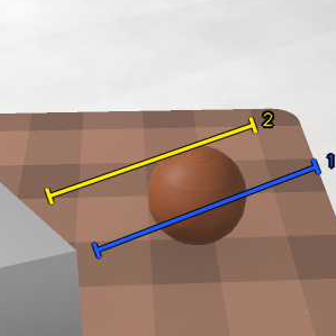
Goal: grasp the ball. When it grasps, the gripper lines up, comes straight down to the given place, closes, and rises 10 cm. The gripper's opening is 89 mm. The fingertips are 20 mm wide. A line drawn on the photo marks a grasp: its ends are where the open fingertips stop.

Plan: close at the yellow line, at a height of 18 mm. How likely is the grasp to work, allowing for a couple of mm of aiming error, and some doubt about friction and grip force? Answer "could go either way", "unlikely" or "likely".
unlikely
